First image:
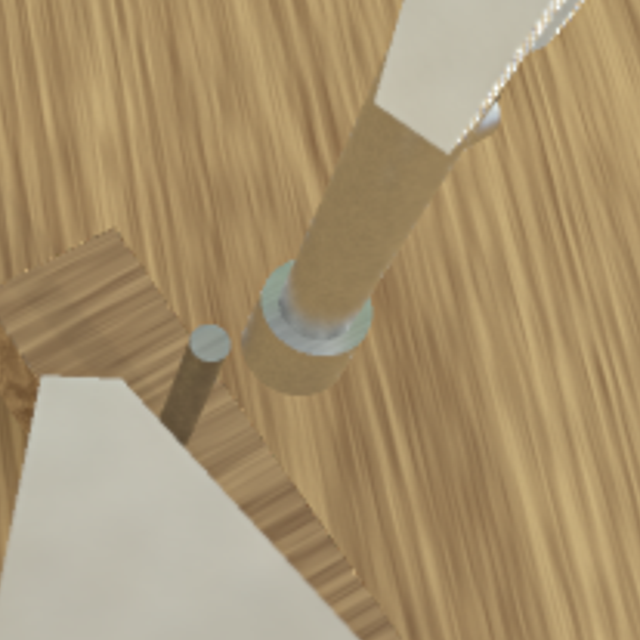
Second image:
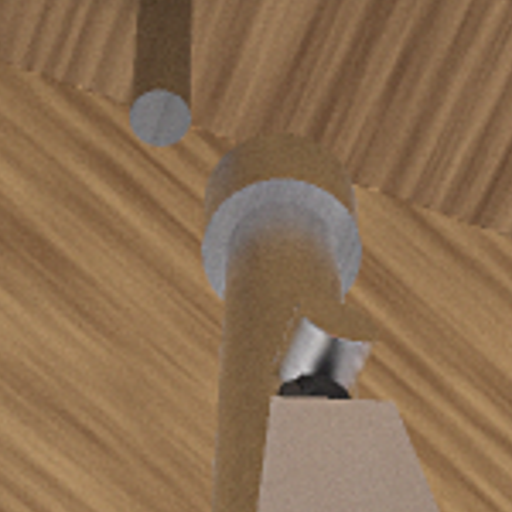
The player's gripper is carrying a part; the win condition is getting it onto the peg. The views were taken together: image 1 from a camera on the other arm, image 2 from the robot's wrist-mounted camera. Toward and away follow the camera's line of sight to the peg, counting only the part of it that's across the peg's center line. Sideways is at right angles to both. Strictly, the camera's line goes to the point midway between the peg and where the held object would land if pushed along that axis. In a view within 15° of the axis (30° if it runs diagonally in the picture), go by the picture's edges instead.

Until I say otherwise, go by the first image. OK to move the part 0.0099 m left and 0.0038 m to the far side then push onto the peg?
No. Swing the part's tail end 3° to the near side, pivoting on its leading end. Then make that move, and push it straight on.
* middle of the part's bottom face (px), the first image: (293, 349)
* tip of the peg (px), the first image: (210, 343)
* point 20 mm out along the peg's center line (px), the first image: (241, 268)
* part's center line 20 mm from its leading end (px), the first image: (341, 261)
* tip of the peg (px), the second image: (160, 118)
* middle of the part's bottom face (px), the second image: (279, 202)
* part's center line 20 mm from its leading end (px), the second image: (283, 303)
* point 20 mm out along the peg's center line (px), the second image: (155, 215)
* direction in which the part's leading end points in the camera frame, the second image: [0.00, -0.41, 0.91]
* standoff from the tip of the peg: 0.0142 m
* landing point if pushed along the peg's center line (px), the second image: (275, 134)
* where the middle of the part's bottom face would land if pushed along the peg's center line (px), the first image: (267, 397)

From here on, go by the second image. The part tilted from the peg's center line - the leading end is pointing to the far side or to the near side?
far side

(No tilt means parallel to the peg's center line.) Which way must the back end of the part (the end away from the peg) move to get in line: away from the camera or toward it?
Away from the camera
